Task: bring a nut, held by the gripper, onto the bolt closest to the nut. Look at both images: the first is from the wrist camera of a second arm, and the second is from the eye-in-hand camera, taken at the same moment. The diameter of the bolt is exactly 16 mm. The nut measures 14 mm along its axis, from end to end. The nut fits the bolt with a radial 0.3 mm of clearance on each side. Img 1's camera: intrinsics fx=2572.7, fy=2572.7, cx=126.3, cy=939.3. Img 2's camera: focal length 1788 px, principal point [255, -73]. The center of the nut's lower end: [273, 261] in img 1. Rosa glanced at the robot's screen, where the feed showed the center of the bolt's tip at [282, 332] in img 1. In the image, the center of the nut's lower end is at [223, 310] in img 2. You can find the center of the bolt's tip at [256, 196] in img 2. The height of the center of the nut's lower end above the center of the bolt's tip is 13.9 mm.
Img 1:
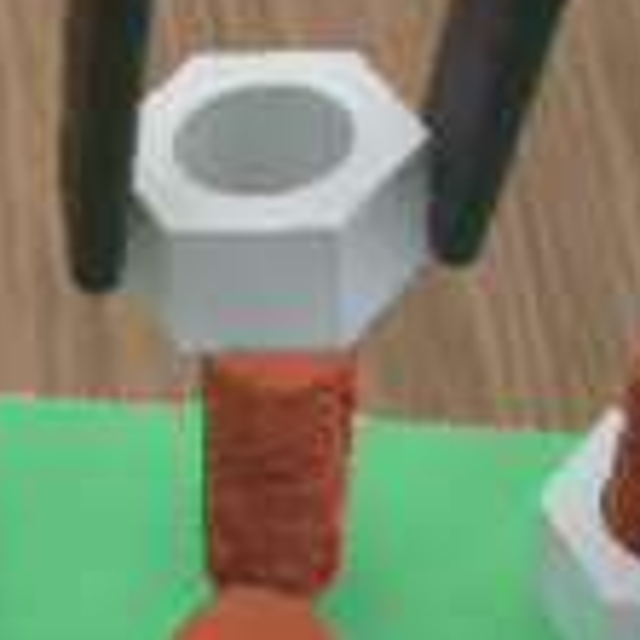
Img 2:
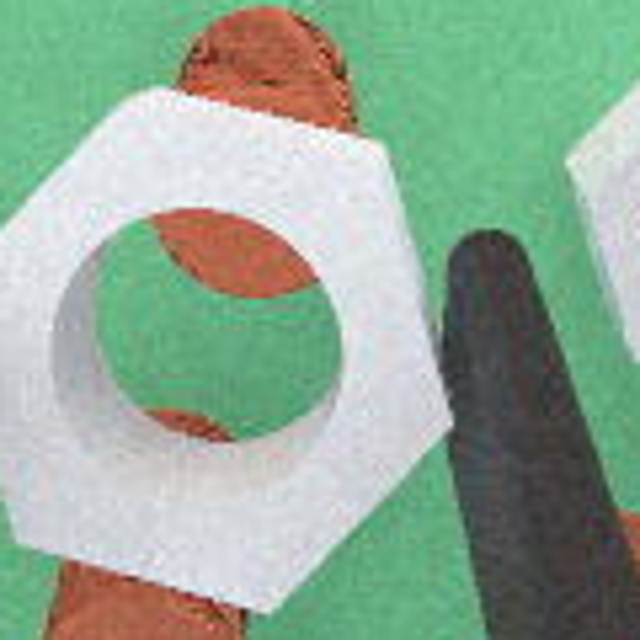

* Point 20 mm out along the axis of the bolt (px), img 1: [290, 182]
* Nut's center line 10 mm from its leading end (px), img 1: [266, 172]
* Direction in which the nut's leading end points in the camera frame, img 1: [0.11, 0.60, 0.79]
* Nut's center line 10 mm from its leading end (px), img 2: [203, 342]
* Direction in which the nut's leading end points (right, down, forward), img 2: [0.10, 0.03, 0.99]
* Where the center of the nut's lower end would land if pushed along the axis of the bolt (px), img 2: [230, 245]
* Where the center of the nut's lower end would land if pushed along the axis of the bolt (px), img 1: [268, 362]

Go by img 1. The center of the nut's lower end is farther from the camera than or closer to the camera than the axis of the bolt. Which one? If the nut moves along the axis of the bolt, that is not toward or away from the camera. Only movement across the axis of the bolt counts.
Closer

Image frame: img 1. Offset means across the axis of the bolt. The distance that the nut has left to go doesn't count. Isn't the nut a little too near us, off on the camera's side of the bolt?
Yes

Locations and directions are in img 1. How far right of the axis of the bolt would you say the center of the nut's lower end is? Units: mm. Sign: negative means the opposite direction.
-1.2

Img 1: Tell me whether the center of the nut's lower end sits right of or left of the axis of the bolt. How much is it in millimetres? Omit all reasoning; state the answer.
Left, 1.2 mm

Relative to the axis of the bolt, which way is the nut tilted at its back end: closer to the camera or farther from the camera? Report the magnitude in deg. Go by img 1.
Farther, 8°
